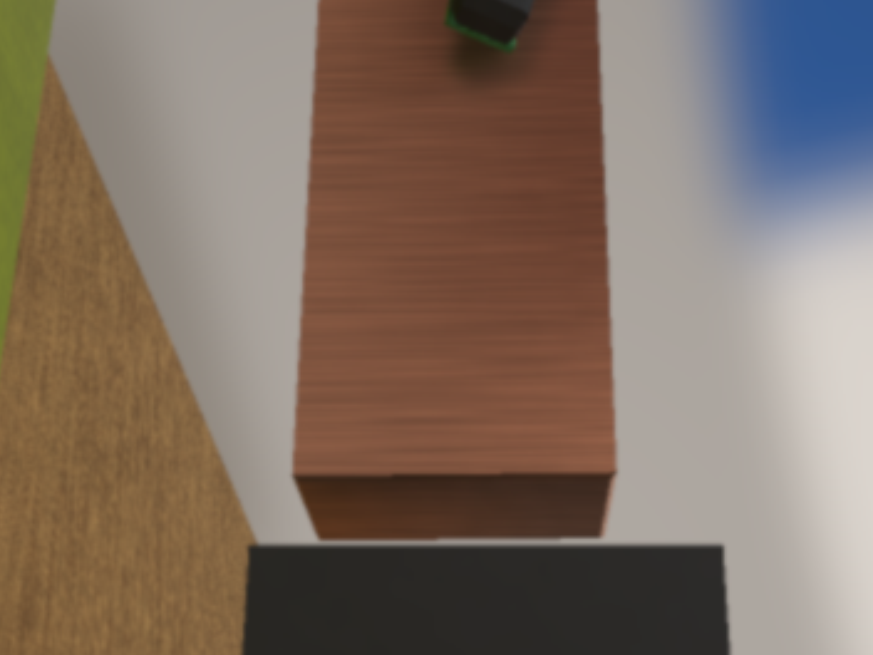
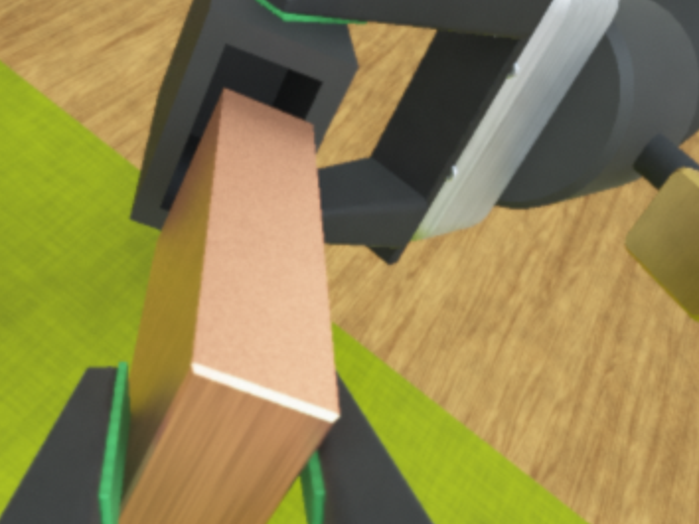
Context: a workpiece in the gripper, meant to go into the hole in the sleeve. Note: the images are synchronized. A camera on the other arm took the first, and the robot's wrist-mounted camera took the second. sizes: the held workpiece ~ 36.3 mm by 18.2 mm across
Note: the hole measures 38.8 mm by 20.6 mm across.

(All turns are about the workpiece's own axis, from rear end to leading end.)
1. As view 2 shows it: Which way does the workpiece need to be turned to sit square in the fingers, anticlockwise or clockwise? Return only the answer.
anticlockwise
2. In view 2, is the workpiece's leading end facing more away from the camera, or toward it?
away
